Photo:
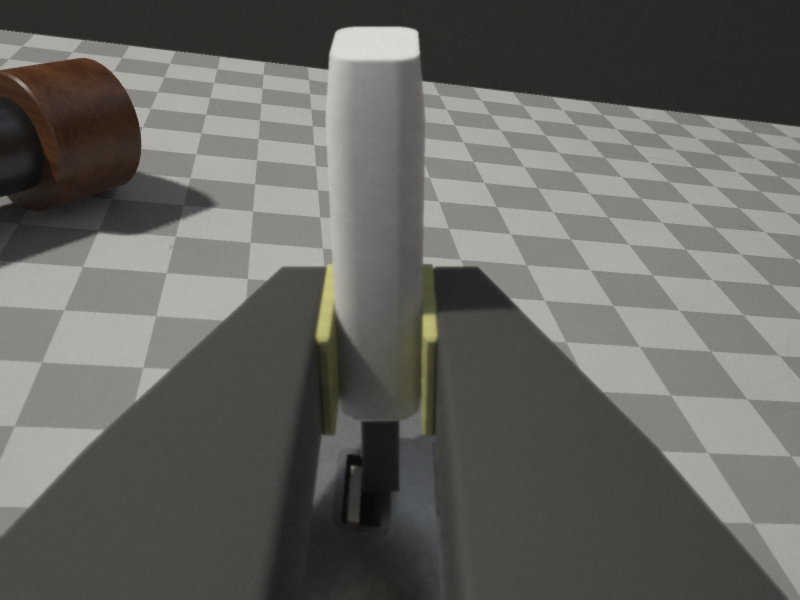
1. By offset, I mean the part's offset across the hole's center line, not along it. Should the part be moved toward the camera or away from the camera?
toward the camera
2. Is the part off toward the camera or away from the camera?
away from the camera
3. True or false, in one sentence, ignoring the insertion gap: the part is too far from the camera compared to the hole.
True, it is too far from the camera.
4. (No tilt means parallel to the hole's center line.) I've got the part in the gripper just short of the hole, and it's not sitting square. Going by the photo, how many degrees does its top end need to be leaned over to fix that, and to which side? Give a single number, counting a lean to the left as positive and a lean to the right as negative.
-9°
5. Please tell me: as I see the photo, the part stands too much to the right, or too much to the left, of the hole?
Too much to the right
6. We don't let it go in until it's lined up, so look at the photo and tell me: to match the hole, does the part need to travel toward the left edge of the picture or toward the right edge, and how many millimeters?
Toward the left edge, 2 mm
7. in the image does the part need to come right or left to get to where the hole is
left
